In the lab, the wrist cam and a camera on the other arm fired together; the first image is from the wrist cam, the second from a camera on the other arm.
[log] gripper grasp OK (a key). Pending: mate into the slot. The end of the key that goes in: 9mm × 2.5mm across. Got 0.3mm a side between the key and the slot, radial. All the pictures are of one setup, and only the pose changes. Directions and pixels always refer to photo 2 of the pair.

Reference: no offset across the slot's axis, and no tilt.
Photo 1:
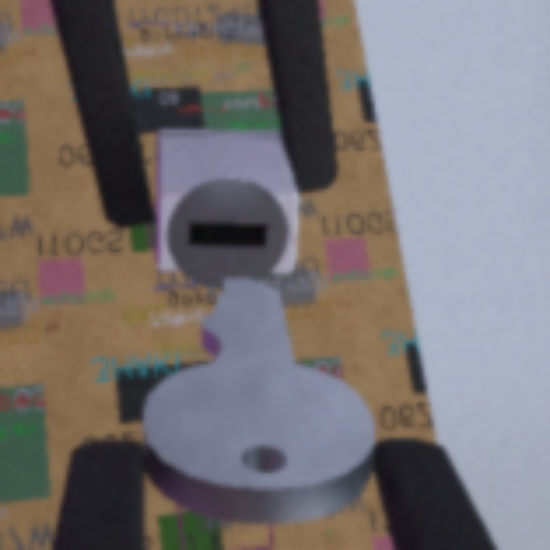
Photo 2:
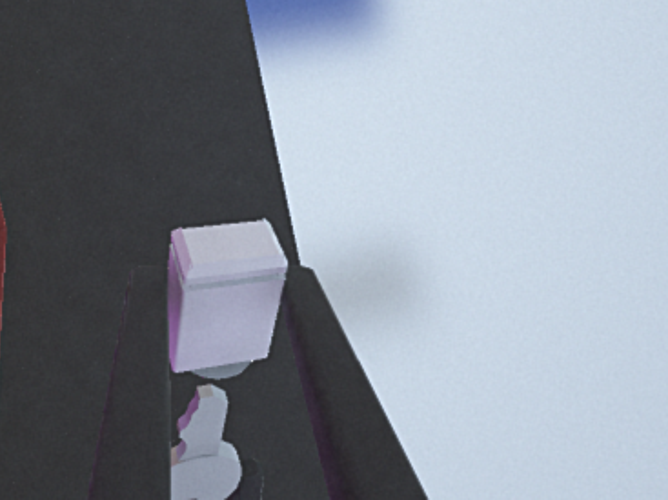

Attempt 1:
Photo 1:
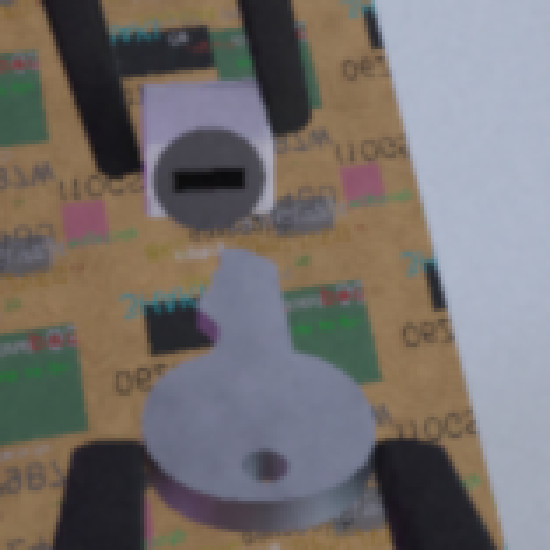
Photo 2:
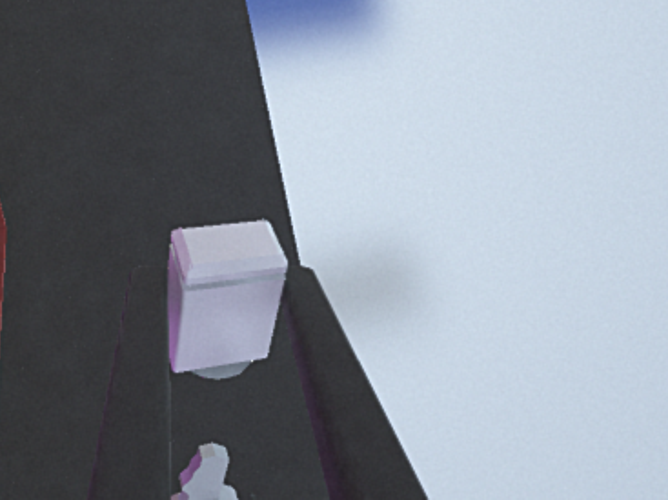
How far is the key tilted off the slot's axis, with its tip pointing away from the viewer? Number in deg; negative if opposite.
-4
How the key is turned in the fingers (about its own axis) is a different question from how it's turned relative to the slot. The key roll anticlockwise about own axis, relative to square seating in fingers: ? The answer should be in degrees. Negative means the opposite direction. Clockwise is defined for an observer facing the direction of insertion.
2
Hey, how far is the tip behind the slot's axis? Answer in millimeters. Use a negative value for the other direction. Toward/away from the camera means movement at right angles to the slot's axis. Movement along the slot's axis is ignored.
-2.7

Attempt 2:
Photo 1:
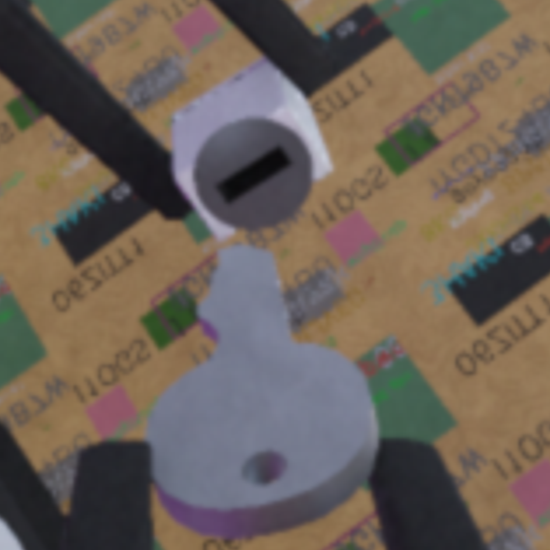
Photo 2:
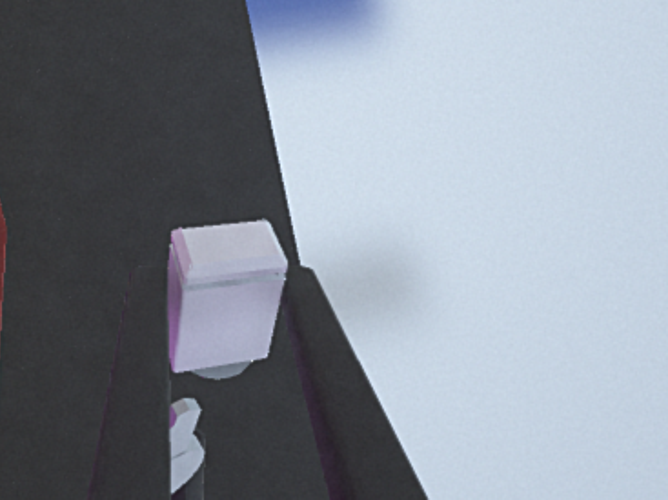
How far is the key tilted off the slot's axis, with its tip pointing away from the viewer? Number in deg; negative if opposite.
-6
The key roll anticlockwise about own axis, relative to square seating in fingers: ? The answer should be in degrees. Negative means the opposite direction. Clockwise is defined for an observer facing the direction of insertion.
16
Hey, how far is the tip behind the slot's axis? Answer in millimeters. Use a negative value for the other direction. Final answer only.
-1.7

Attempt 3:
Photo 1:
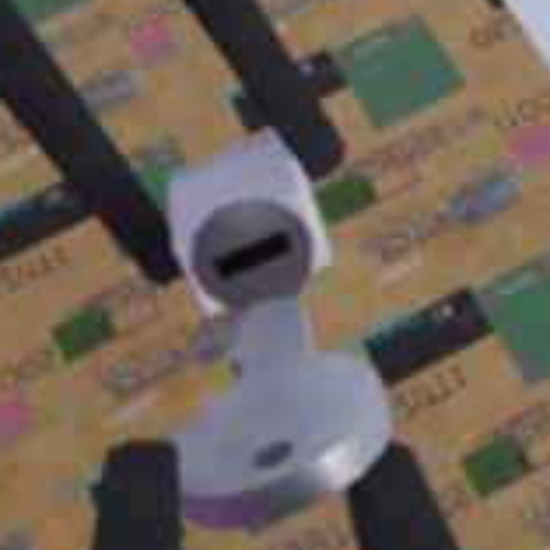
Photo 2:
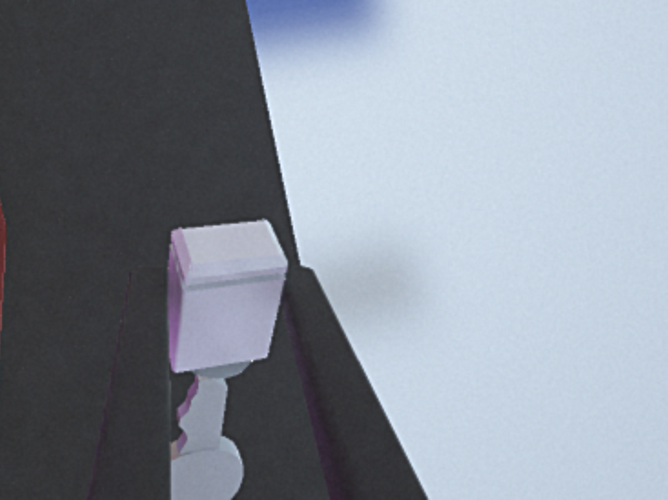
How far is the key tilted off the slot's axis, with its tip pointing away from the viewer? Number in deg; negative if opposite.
6
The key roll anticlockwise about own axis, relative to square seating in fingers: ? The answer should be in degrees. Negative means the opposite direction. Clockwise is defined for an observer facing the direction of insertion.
25
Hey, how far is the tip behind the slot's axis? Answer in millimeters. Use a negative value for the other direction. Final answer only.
1.4

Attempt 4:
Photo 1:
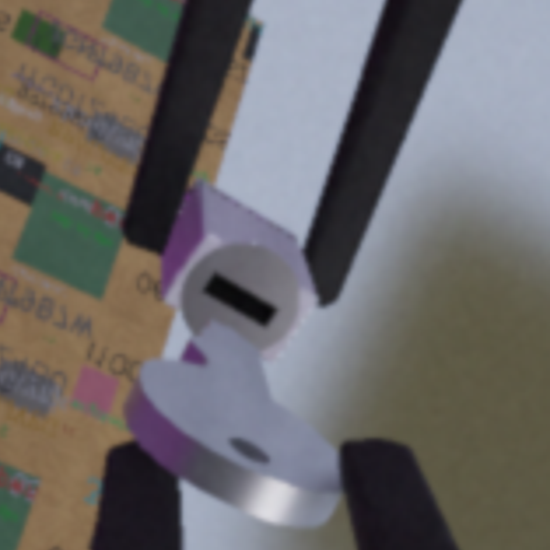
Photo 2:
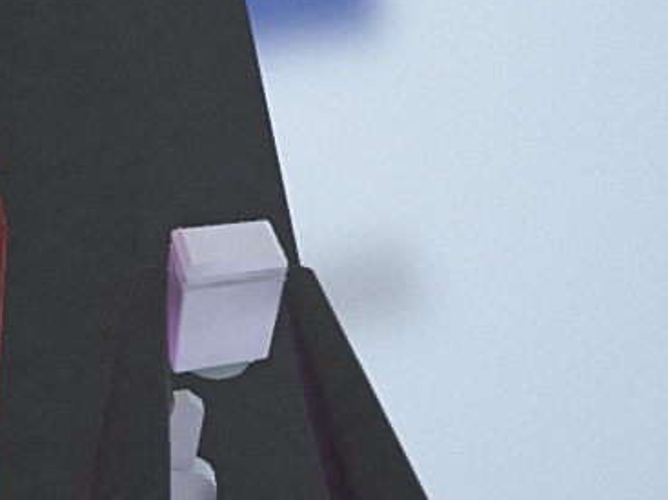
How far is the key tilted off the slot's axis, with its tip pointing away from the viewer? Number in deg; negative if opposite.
5
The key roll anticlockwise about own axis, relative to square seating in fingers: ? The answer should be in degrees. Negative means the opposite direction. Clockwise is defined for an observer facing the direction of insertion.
-25
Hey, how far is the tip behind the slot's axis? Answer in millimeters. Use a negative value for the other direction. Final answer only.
-1.5

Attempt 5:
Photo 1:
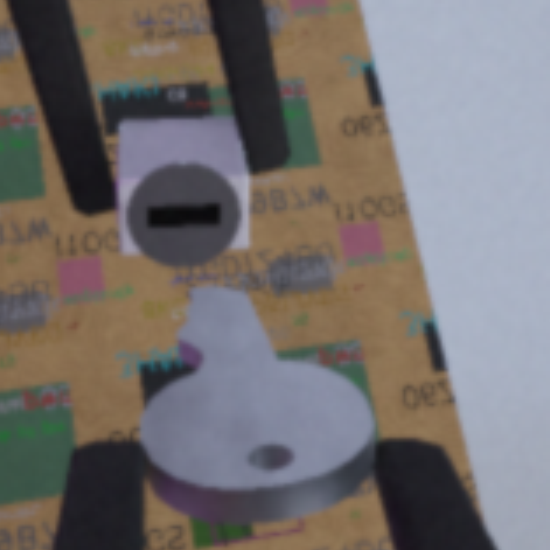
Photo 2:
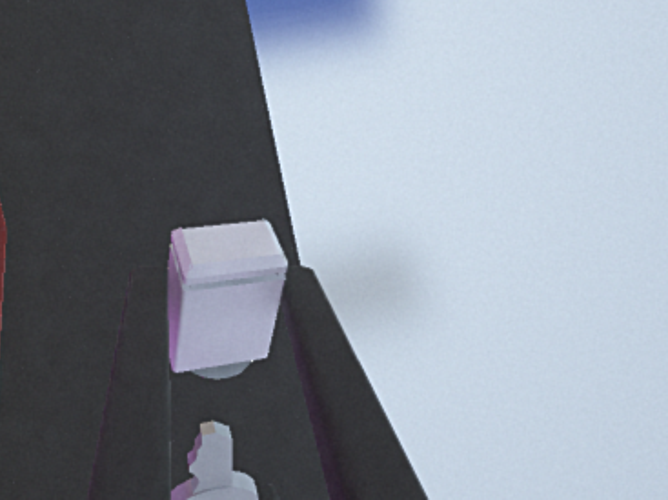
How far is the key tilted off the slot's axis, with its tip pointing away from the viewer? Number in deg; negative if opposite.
-2
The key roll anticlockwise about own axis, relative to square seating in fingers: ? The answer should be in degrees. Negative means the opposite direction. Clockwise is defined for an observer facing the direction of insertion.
6
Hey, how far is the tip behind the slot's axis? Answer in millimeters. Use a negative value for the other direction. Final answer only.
-0.4
